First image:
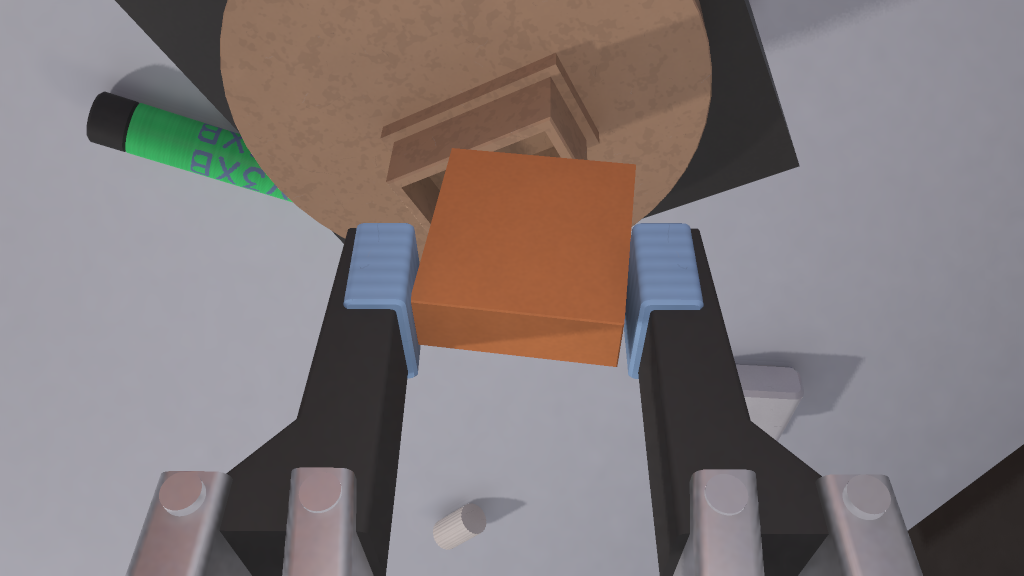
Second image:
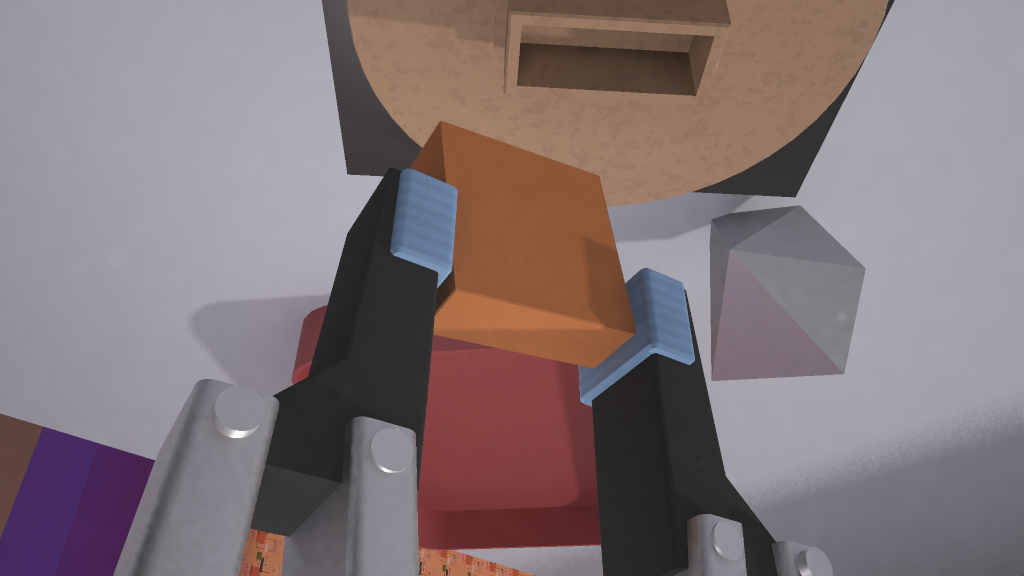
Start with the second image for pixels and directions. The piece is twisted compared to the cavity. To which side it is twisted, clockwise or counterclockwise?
Clockwise
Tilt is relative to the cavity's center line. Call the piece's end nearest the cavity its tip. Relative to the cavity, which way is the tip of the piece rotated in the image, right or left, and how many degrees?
Left, 7 degrees
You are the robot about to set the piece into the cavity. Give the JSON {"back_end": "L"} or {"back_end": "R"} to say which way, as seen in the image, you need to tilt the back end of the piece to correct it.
{"back_end": "L"}
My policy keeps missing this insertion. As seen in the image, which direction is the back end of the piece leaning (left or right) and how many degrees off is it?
Right, 7 degrees
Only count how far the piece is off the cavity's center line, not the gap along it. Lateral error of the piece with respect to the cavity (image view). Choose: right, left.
Left
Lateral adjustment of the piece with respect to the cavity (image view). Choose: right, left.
Right
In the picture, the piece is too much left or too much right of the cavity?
Too much left
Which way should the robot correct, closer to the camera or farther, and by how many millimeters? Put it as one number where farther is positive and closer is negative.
-7.0 mm
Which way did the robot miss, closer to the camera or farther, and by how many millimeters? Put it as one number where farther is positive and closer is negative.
+7.0 mm
